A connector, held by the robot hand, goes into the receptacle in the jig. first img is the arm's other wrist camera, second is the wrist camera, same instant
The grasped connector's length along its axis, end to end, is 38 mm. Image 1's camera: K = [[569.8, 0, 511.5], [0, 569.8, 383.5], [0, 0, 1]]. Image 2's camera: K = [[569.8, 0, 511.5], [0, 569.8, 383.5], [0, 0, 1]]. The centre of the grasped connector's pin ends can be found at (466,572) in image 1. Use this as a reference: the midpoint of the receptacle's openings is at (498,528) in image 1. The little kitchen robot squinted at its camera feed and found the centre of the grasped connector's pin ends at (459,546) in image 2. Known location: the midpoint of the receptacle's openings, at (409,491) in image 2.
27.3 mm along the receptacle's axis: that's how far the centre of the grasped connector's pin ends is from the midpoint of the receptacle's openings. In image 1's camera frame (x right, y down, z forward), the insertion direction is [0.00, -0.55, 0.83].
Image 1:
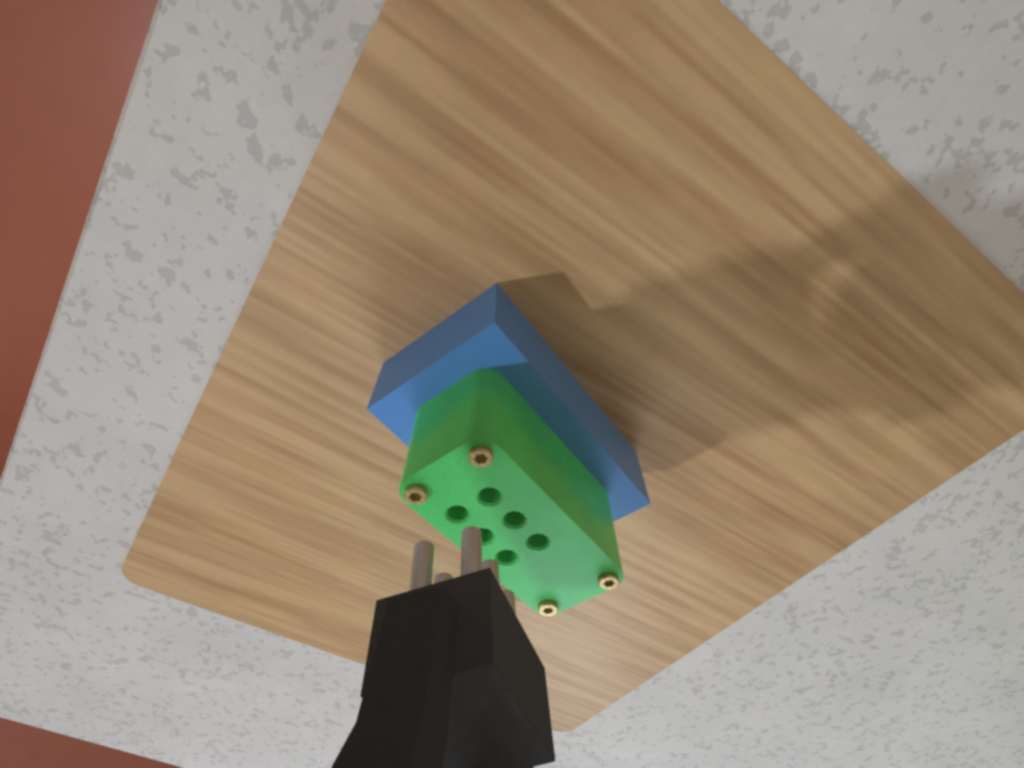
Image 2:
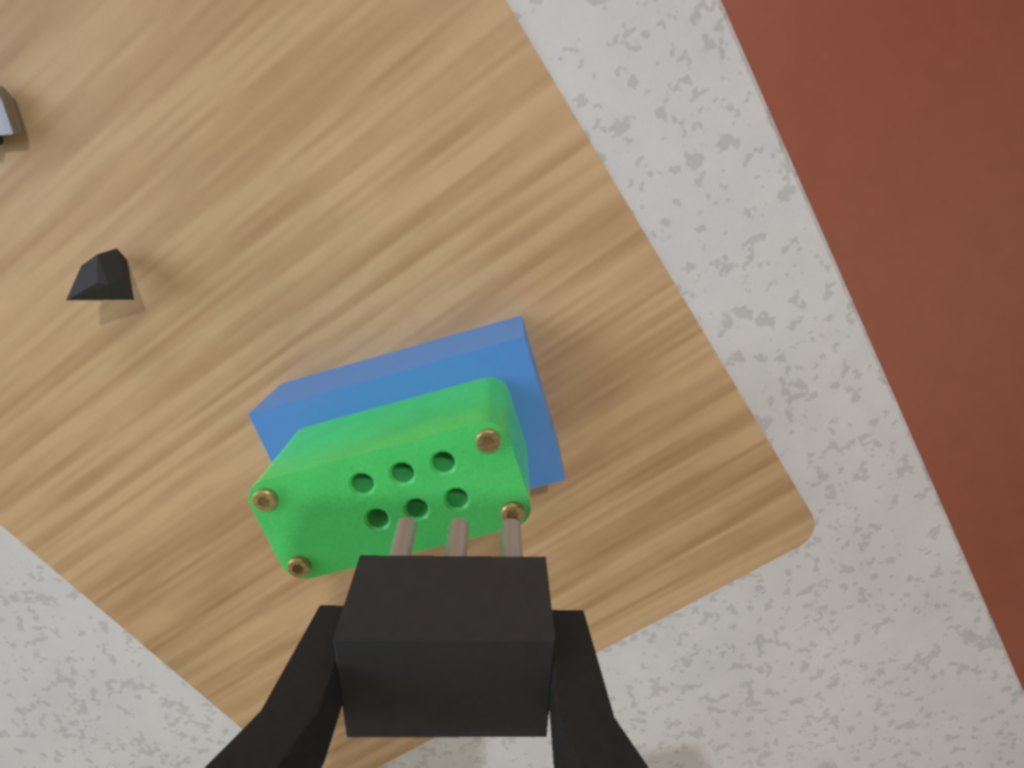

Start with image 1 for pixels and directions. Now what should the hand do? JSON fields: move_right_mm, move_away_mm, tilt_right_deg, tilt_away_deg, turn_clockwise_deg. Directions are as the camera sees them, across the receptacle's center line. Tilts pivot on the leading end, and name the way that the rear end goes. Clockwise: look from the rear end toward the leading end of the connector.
{"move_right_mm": 8.1, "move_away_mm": 14.2, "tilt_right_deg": -3, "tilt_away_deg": 3, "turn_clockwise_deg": -18}
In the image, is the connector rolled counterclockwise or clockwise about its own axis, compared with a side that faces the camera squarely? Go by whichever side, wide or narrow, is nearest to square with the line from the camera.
counterclockwise
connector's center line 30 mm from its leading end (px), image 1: (465,691)
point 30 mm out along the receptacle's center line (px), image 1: (496,618)
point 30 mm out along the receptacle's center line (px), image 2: (388,559)
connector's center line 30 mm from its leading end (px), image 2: (449,653)
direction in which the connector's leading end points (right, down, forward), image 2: [-0.02, -0.41, 0.91]
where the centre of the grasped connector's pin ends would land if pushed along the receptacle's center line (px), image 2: (467,487)
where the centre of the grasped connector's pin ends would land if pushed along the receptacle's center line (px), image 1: (472,493)
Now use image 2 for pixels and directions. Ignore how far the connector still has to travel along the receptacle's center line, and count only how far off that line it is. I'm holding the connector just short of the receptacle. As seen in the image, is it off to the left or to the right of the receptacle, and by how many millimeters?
To the right, 15.4 mm
